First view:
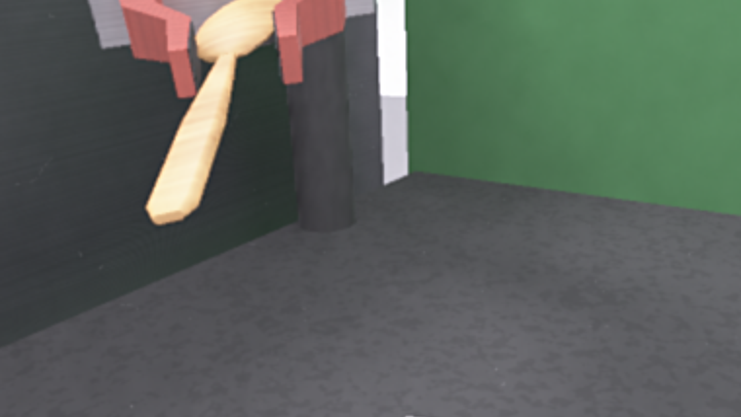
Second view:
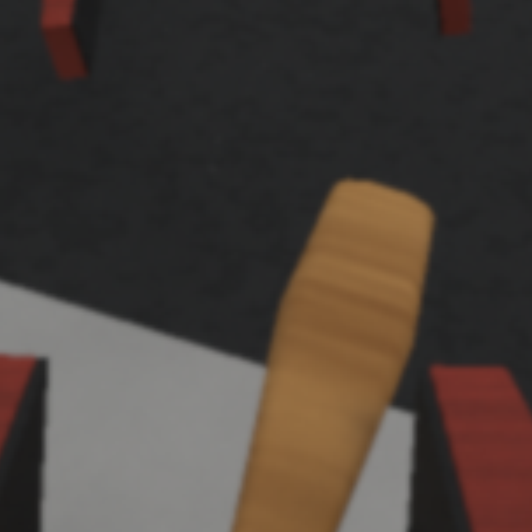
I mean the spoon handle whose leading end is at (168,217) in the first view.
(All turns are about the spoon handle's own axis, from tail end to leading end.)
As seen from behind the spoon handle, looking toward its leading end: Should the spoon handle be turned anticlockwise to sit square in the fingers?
Yes
